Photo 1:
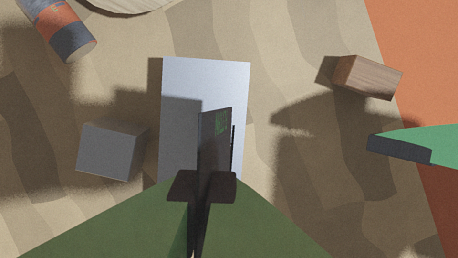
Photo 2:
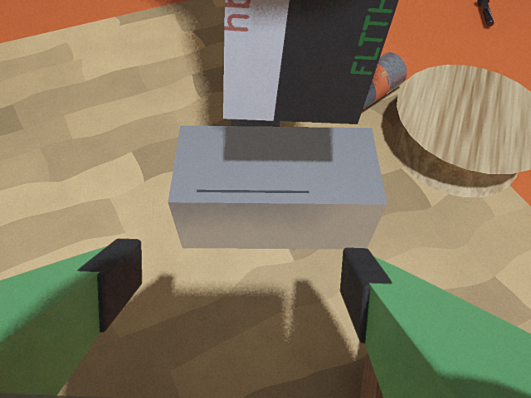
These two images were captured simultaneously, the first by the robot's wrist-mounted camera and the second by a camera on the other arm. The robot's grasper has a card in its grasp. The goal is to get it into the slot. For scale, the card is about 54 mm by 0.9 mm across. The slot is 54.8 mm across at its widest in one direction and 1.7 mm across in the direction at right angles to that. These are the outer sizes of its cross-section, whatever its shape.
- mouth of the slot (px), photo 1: (230,169)
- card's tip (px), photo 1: (229,162)
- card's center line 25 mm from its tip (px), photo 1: (223,172)
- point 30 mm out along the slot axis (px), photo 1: (229,184)
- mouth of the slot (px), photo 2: (252,191)
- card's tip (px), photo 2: (291,121)
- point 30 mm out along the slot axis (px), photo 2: (252,150)
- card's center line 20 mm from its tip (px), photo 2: (298,77)
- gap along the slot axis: 46 mm
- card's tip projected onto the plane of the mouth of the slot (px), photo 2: (284,189)
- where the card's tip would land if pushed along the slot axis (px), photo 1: (229,144)
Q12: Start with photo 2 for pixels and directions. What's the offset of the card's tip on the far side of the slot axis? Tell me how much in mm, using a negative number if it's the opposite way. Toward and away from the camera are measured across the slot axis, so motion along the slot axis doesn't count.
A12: 2
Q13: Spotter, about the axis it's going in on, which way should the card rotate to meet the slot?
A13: Clockwise
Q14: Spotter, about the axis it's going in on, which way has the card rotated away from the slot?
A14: Counterclockwise
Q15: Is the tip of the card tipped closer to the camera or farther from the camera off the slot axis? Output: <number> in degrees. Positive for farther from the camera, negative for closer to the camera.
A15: -6
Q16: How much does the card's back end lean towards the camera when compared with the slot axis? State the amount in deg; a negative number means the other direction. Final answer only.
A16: -6
